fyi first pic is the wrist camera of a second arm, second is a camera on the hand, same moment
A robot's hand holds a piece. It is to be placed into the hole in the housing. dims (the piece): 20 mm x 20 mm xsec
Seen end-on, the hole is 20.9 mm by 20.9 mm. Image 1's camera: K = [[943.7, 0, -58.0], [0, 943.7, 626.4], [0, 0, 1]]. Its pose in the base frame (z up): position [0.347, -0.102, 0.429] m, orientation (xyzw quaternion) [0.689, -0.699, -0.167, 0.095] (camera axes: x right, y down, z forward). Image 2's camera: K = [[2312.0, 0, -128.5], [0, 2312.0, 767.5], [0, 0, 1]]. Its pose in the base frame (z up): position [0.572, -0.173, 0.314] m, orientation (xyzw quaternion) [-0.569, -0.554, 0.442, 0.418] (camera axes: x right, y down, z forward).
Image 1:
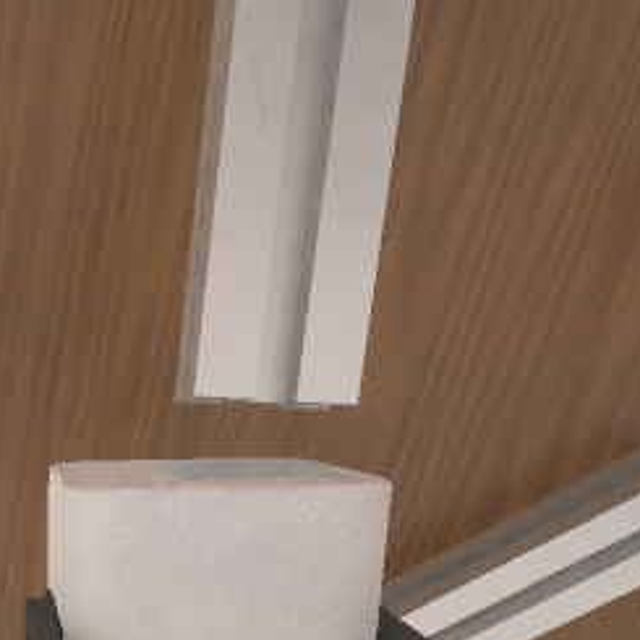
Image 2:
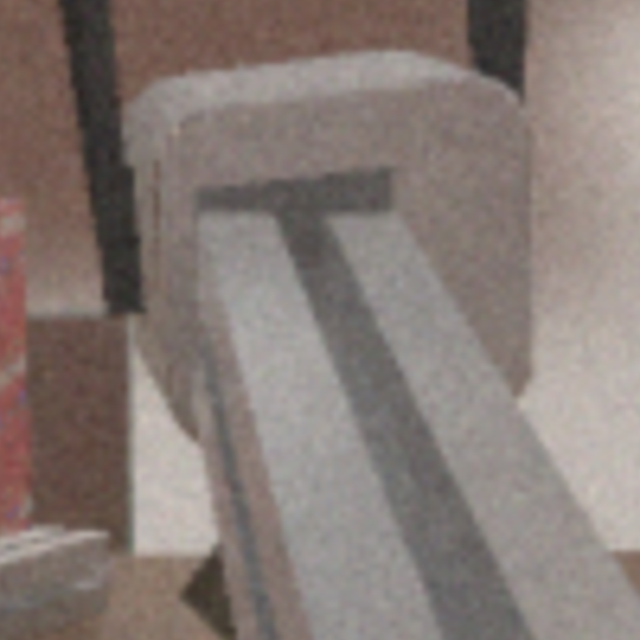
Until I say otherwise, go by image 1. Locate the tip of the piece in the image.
(258, 403)
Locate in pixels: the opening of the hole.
(241, 470)
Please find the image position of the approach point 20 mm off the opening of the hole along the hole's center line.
(250, 316)
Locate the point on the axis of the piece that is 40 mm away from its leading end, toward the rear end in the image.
(297, 81)
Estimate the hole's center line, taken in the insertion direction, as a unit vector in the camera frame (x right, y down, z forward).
[0.02, 0.97, 0.26]
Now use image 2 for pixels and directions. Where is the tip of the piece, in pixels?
(293, 310)
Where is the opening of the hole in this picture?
(298, 277)
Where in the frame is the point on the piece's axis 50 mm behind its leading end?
(349, 460)
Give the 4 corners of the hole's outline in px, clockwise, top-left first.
(194, 190), (392, 165), (400, 361), (207, 384)
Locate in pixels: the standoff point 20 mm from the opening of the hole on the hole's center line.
(333, 310)
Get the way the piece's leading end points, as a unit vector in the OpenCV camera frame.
[0.07, -0.43, 0.90]
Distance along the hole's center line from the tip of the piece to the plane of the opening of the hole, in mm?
9 mm
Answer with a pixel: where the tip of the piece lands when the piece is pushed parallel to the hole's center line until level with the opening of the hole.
(279, 295)
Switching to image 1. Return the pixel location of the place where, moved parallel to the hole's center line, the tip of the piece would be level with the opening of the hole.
(253, 468)
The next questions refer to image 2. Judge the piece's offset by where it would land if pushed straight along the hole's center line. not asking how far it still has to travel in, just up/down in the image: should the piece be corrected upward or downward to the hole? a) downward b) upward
b
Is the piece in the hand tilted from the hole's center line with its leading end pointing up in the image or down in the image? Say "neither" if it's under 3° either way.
Up
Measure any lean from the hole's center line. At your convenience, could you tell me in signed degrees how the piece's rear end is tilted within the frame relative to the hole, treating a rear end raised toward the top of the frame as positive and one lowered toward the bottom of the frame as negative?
-4°
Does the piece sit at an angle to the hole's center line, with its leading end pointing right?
Yes
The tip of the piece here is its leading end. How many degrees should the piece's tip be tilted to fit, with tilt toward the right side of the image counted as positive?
-4°
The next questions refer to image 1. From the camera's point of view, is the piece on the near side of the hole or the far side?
The far side.
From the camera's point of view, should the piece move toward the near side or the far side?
Toward the near side.
